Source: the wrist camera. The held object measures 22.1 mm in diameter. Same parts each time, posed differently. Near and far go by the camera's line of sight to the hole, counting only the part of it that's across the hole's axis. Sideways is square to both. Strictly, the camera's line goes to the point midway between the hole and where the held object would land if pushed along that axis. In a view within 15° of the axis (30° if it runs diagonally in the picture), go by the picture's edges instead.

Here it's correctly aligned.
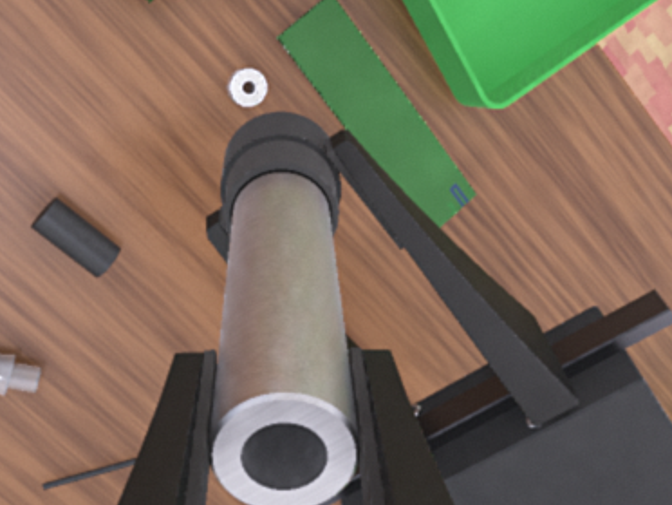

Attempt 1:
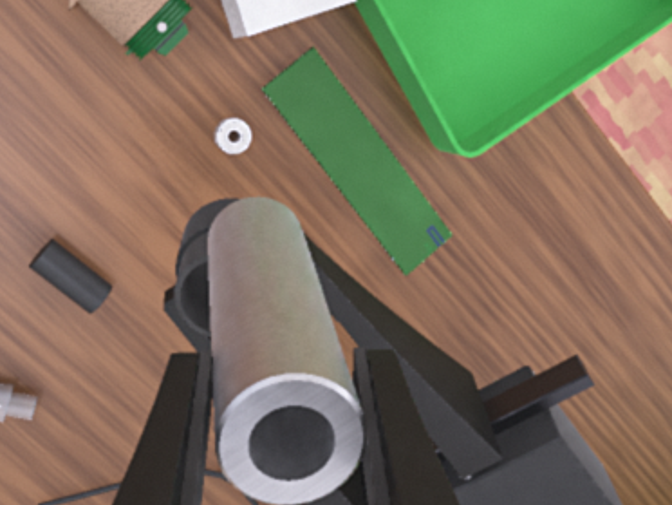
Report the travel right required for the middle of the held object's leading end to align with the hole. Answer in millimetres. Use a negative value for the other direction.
-6
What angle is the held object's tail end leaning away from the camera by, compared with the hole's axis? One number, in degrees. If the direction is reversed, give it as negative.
-7
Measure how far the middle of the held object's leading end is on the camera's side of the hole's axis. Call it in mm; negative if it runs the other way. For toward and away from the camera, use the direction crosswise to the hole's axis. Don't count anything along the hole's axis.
26
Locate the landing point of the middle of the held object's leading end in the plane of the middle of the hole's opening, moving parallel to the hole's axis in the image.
(258, 210)
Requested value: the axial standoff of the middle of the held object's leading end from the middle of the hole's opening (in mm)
16

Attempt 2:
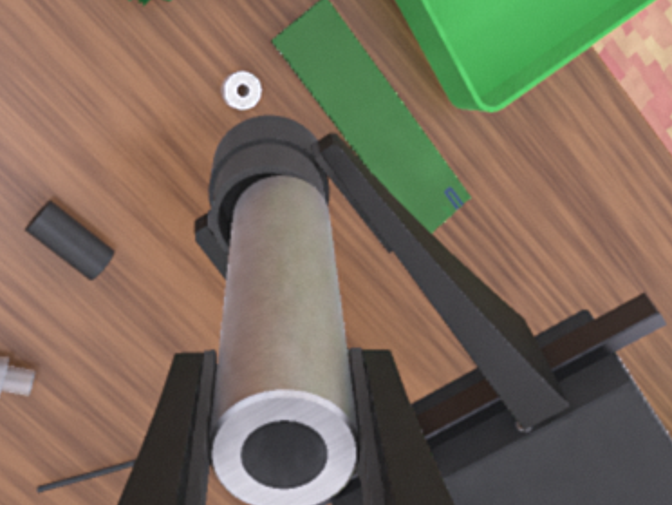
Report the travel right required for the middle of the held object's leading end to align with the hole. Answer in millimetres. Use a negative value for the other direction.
-3
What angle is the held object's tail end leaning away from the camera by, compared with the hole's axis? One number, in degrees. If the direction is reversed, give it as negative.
-1
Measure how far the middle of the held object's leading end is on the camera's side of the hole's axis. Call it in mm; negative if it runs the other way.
0
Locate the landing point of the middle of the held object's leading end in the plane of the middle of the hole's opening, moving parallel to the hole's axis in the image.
(281, 219)
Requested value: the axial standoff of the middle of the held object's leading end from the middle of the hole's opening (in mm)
0

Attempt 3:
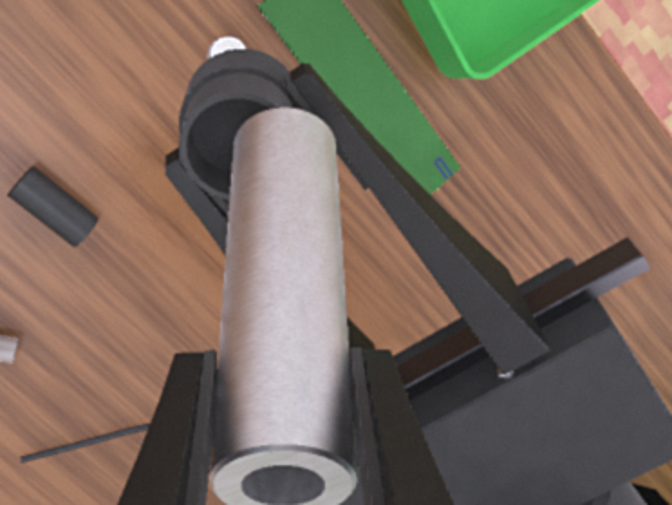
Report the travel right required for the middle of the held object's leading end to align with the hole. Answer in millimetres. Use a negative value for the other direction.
-10
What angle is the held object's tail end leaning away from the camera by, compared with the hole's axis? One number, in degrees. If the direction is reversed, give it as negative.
19
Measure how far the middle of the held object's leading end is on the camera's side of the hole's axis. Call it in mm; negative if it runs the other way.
3
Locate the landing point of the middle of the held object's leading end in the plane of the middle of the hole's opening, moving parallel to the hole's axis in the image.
(284, 138)
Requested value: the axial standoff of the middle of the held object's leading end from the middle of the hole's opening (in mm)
6

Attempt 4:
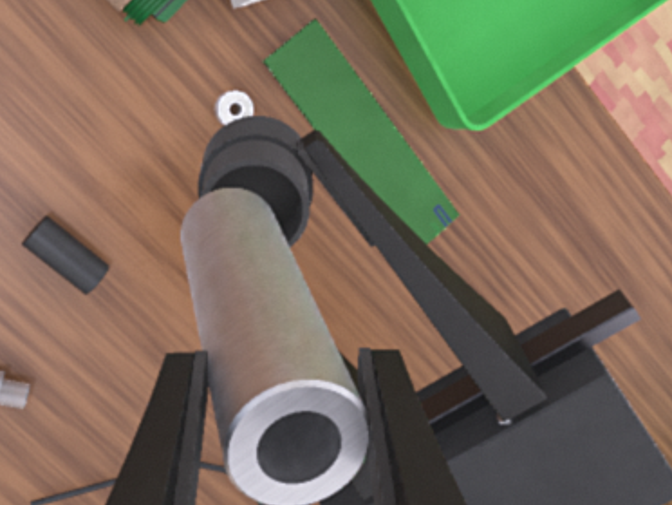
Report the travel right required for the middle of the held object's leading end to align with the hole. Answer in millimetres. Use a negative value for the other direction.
6
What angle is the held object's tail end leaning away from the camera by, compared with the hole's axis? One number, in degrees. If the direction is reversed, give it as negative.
-2
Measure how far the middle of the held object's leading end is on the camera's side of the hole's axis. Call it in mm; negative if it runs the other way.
-1
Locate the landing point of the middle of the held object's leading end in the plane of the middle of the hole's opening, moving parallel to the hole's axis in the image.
(231, 213)
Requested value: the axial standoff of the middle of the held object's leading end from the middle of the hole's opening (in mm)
11

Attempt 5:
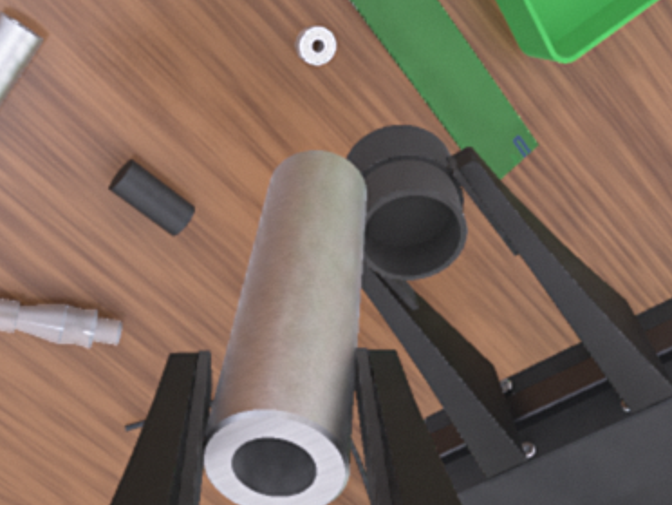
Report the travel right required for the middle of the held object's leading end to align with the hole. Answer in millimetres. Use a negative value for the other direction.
20
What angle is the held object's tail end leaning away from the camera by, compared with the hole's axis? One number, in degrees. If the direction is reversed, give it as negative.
-2
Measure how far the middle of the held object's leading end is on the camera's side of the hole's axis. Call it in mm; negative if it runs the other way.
18
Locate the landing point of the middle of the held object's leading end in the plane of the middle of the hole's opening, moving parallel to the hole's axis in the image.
(316, 185)
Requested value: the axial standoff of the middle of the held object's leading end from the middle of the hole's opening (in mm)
3

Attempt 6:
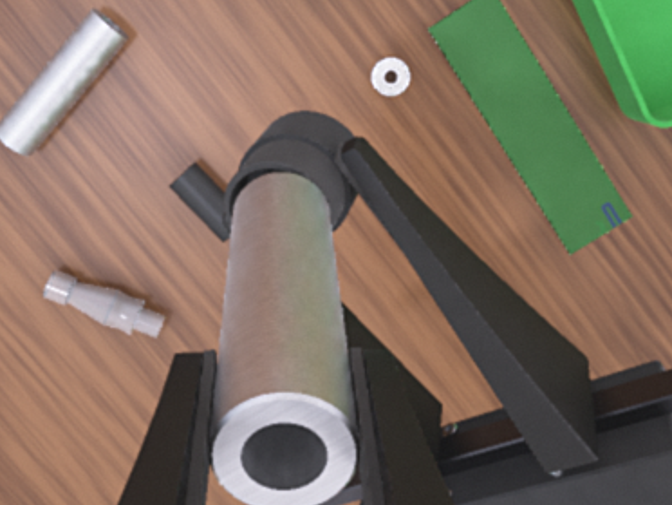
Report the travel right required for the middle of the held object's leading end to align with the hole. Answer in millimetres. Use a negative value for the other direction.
-1
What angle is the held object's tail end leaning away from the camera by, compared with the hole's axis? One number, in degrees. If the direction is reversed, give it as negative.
-11
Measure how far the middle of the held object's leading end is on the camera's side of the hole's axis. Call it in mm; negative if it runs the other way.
3
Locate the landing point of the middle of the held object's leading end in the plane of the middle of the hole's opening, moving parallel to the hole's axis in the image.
(286, 209)
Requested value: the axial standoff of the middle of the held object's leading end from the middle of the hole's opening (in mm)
4

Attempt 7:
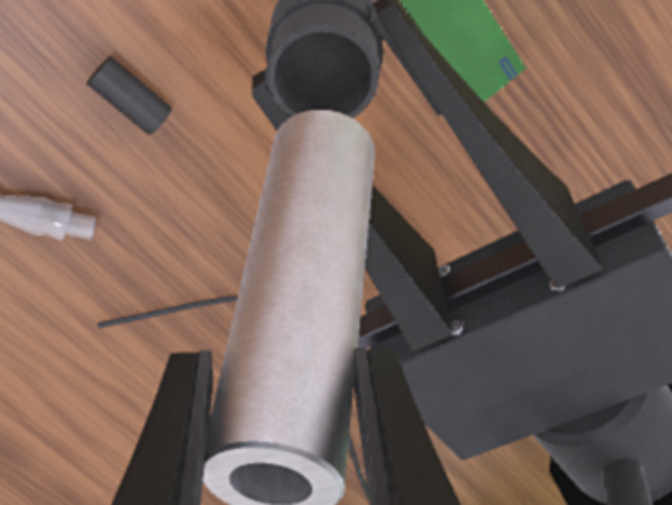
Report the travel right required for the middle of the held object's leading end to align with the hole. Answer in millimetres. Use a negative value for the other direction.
-1
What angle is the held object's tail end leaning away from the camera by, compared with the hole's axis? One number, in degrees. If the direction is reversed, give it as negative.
10
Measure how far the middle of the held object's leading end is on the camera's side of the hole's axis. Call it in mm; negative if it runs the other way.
-5
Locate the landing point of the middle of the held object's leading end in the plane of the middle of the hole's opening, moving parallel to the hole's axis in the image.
(326, 96)
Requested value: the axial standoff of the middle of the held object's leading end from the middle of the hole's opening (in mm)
25
